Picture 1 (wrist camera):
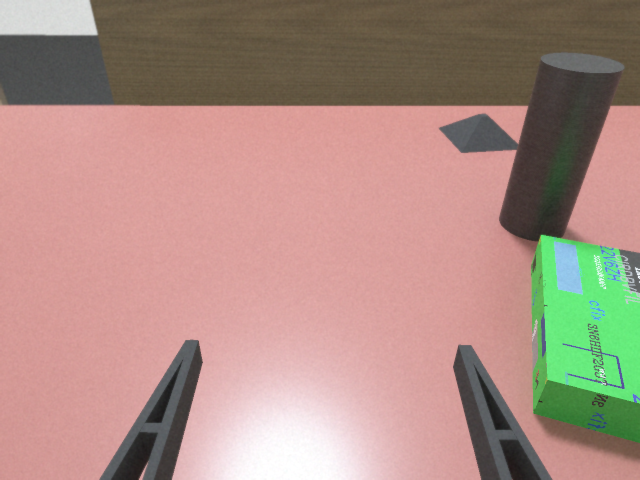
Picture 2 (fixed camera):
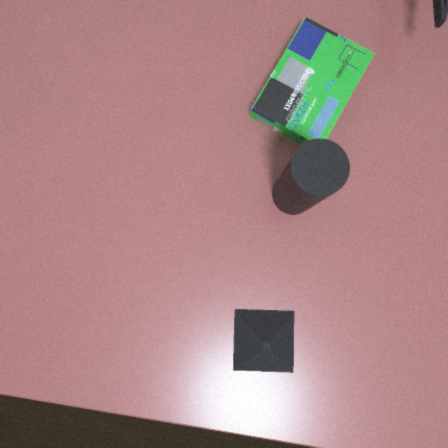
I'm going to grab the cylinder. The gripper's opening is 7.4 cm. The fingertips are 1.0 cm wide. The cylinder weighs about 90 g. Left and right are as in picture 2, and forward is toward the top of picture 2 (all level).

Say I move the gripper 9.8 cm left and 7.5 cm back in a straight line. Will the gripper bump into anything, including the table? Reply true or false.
false
